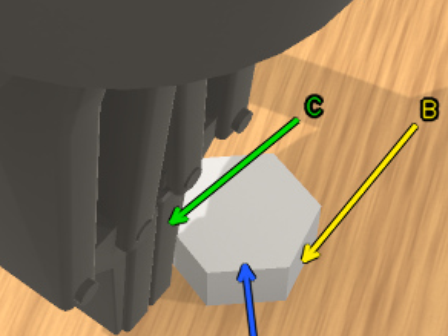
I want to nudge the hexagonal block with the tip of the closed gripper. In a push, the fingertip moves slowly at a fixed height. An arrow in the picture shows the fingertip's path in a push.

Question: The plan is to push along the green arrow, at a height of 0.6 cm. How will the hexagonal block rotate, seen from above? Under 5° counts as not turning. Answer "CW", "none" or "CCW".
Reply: CCW
